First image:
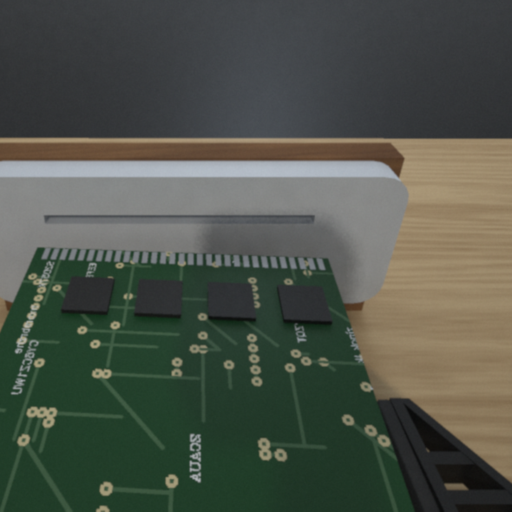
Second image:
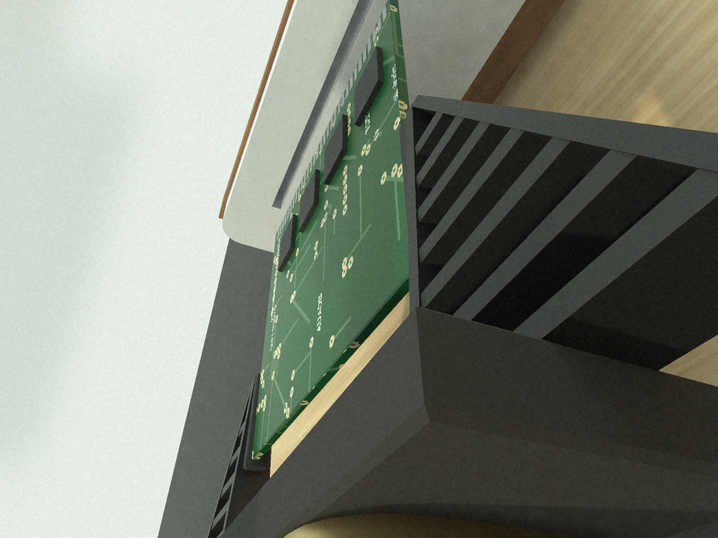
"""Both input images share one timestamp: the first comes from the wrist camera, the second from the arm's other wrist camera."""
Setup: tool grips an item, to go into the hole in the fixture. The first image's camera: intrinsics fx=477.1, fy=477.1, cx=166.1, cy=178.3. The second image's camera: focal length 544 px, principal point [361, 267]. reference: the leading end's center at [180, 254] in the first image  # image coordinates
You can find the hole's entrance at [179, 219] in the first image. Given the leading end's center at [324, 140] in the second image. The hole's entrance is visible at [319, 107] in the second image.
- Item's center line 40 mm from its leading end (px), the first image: [171, 428]
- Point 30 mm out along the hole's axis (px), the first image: [183, 311]
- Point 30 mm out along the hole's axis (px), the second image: [312, 198]
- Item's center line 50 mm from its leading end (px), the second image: [315, 357]
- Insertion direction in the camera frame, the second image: [0.00, -0.75, 0.66]
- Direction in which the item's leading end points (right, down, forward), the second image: [-0.01, -0.80, 0.60]
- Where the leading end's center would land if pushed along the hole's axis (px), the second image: [326, 109]
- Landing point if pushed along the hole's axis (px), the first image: [179, 224]

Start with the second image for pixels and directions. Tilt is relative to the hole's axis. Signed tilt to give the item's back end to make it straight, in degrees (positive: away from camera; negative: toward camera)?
-4°

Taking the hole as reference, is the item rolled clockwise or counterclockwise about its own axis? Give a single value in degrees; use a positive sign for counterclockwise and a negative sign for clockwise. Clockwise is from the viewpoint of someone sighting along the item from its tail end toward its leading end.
0

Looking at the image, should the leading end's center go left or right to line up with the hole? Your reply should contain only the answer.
Left

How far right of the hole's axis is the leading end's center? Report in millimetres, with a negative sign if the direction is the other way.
2

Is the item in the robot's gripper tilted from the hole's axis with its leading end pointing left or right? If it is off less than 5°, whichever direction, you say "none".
none

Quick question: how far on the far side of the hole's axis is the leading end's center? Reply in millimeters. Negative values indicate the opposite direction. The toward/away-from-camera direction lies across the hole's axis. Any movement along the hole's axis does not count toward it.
0

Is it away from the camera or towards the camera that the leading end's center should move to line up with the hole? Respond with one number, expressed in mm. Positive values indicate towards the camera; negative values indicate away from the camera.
0
